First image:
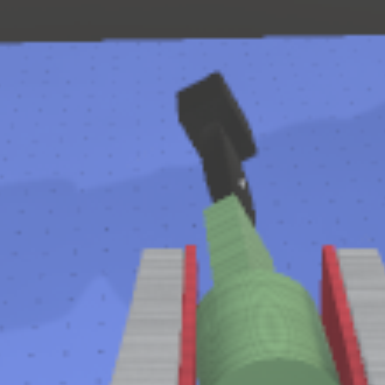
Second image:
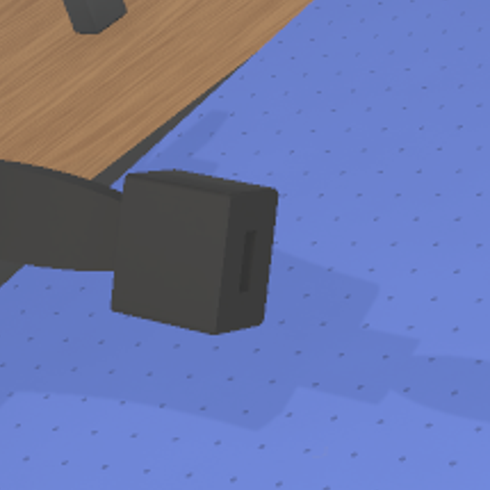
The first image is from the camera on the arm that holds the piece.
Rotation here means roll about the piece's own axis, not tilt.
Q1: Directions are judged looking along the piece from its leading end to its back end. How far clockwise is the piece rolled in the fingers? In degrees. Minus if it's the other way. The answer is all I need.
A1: 28
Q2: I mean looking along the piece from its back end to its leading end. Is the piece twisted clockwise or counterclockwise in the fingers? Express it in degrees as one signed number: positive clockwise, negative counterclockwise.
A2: -28
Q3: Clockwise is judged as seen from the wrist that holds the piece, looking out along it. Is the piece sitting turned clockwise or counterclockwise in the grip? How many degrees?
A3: counterclockwise, 28°
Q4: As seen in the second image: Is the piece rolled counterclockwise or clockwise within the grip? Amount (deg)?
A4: clockwise, 28°
